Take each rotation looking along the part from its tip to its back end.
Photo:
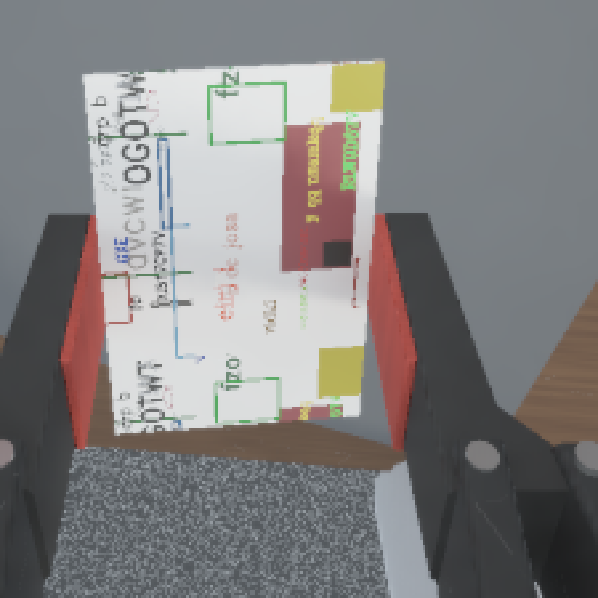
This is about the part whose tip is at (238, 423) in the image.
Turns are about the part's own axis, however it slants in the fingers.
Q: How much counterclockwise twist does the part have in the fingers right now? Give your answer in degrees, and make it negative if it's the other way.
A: -6
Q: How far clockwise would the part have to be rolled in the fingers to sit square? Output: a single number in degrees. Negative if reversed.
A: -6
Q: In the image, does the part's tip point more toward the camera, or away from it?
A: Away
